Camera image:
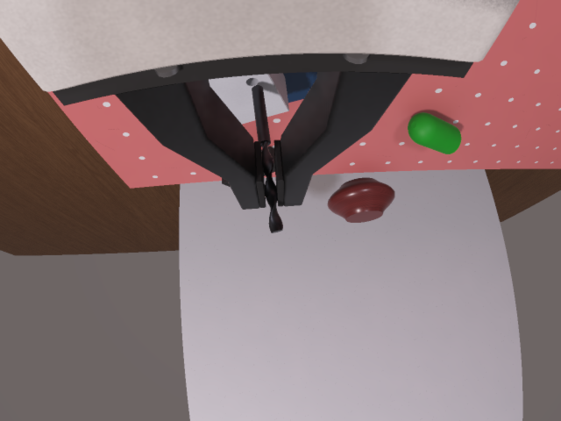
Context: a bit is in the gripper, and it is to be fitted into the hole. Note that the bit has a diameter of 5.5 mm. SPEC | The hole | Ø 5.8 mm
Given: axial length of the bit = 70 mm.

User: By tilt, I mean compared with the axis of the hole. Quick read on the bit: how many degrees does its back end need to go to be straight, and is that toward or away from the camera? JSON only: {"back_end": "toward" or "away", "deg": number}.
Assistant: {"back_end": "toward", "deg": 3}

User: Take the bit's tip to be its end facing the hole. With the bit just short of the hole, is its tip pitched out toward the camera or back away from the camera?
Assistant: Out toward the camera

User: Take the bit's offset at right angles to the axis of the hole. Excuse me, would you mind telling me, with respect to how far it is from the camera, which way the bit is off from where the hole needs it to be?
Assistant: Too far from the camera

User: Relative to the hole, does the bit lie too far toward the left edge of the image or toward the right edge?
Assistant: It lies too far toward the right edge.

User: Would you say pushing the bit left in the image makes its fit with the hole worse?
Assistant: No

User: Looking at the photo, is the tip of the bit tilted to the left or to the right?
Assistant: To the left.
